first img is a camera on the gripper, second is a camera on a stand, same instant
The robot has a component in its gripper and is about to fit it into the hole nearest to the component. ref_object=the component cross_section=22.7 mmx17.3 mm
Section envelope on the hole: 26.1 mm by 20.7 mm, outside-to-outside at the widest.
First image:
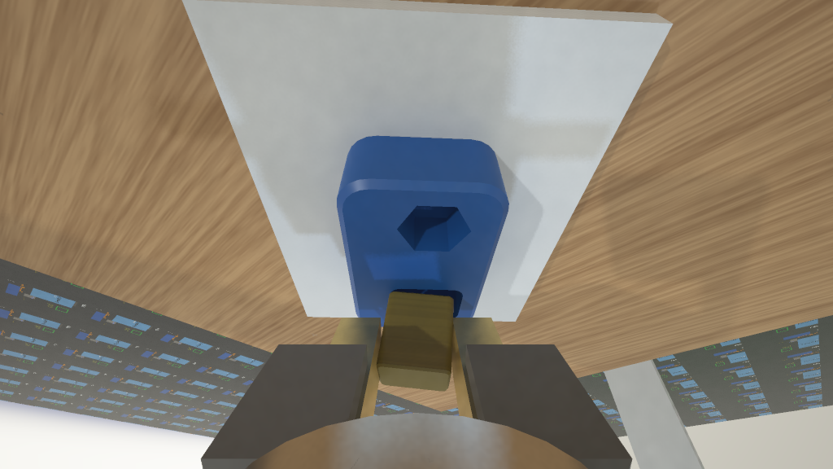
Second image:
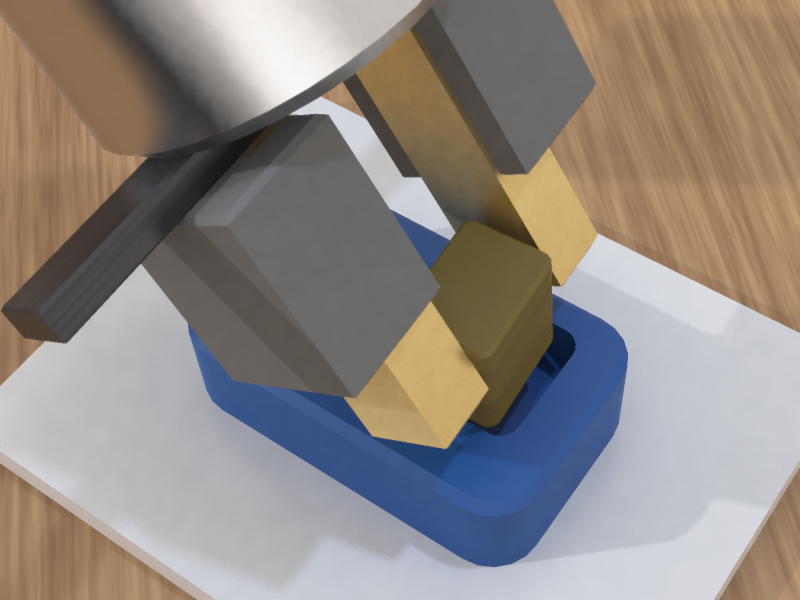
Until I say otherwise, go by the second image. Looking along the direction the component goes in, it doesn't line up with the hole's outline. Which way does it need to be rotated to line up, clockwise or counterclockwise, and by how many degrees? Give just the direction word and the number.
clockwise 2

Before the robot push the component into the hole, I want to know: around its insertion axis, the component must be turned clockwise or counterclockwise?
Clockwise

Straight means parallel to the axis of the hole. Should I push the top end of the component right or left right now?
Right

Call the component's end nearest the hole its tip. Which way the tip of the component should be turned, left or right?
It should be turned to the left.

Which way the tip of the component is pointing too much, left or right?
It points too much to the right.

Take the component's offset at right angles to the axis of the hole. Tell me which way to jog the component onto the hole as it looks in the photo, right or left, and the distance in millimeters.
Right, 2.3 millimeters

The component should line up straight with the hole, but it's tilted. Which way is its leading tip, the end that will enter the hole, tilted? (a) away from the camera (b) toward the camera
a
